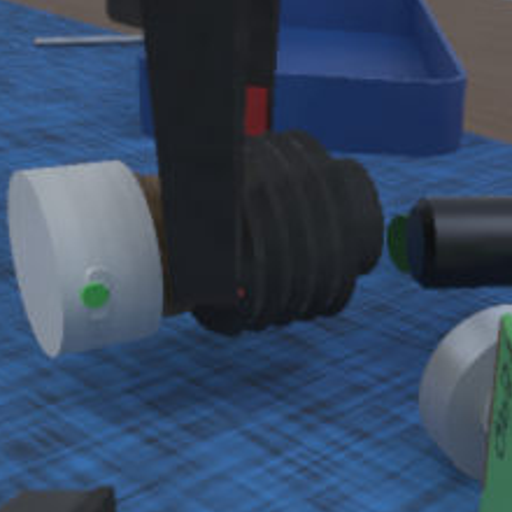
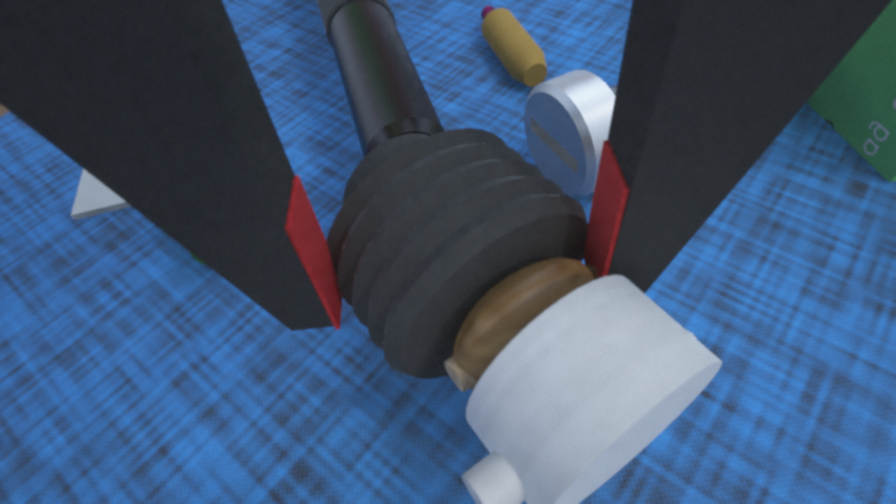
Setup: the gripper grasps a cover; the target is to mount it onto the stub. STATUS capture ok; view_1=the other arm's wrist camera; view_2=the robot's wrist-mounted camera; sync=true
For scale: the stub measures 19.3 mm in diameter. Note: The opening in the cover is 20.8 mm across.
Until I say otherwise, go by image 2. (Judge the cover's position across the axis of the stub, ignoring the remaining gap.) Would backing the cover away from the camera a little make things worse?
No
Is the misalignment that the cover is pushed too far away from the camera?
No
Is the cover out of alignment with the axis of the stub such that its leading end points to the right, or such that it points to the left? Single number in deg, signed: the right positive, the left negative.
-18
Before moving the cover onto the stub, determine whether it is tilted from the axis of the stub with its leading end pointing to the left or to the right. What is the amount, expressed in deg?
left, 18°
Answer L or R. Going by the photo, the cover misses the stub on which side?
L
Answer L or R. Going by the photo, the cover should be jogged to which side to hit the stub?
R
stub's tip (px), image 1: (414, 243)
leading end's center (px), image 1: (354, 216)
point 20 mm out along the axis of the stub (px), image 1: (317, 246)
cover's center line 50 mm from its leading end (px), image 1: (107, 254)
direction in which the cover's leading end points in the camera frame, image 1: [0.81, -0.18, 0.56]
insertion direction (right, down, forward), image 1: [0.95, -0.04, 0.32]
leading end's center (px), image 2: (397, 186)
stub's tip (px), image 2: (410, 159)
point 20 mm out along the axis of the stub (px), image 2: (433, 223)
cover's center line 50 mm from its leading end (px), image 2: (569, 375)
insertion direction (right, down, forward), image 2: [-0.28, -0.74, 0.61]
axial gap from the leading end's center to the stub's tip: 11.7 mm
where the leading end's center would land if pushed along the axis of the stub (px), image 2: (385, 150)
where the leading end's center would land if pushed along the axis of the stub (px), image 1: (410, 215)
